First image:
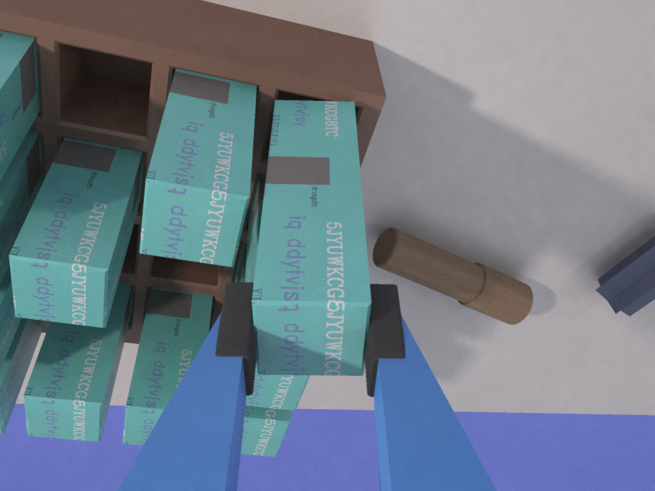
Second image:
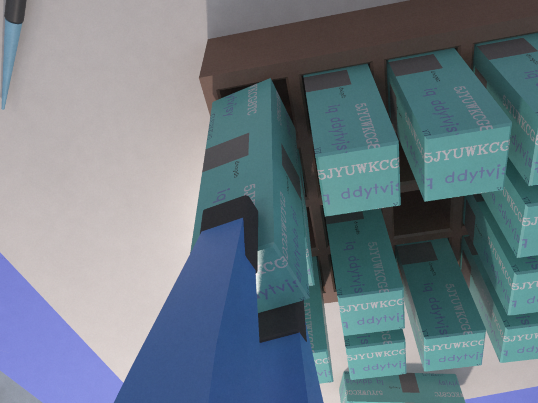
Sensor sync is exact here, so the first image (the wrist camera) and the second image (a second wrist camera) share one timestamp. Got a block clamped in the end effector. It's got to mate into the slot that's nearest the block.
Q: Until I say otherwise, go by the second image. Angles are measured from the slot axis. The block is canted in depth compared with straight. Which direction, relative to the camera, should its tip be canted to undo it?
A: Away from the camera

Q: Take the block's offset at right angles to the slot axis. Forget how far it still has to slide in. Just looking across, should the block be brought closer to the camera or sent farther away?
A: farther away

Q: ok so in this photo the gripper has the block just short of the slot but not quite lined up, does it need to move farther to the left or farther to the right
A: farther to the right

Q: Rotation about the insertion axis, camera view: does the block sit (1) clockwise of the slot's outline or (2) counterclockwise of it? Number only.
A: 2
